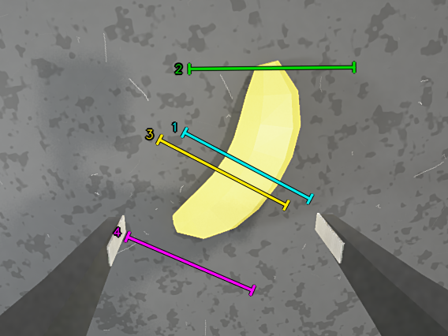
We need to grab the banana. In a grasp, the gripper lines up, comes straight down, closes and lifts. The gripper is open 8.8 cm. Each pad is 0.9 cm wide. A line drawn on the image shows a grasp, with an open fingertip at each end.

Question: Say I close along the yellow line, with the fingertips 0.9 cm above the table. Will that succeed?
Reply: Yes.
